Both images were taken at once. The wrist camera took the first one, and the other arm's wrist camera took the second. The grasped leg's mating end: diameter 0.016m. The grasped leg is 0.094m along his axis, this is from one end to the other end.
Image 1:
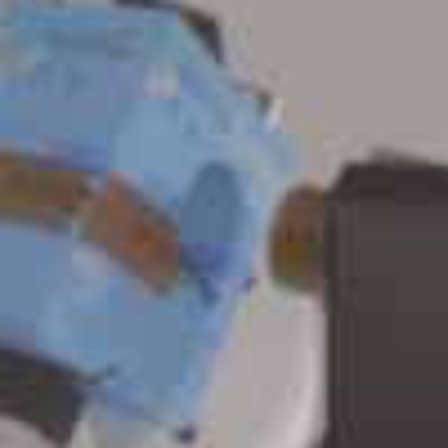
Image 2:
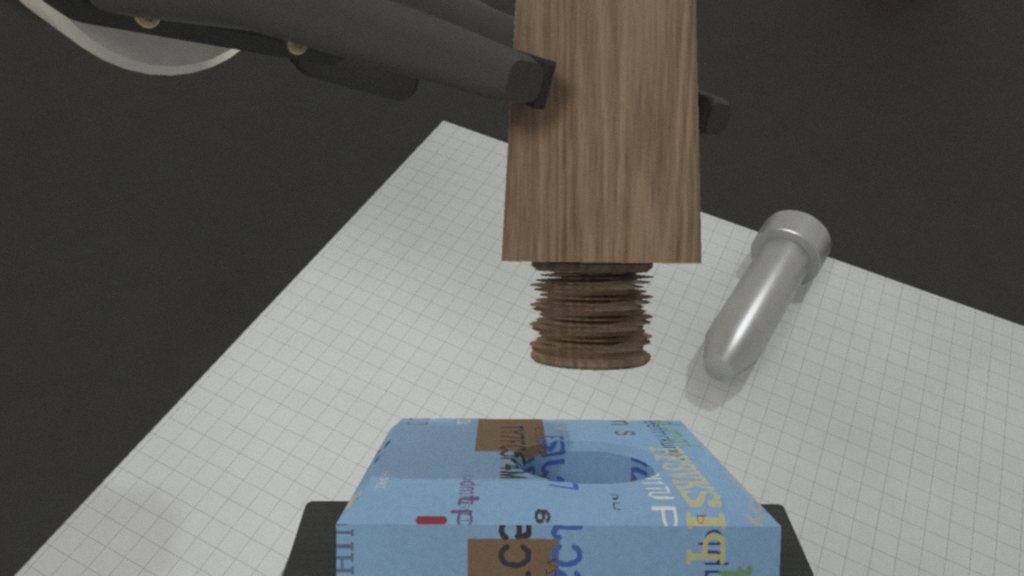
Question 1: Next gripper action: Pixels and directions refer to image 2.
It's lined up and straight, so guide it straight in.
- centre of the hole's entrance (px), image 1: (216, 220)
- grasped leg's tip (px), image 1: (293, 237)
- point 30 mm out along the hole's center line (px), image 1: (399, 259)
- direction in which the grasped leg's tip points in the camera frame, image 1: [-0.93, -0.18, 0.31]
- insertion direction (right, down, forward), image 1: [-0.93, -0.18, 0.31]
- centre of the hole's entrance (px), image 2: (587, 460)
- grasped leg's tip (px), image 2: (589, 360)
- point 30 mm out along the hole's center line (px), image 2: (592, 228)
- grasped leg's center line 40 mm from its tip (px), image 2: (596, 42)
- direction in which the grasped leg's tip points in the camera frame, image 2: [-0.01, 1.00, 0.08]
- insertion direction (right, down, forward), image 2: [-0.01, 1.00, 0.08]
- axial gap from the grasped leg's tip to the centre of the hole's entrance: 13.1 mm
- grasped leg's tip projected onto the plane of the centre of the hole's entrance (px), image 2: (587, 460)
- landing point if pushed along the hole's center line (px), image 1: (216, 220)
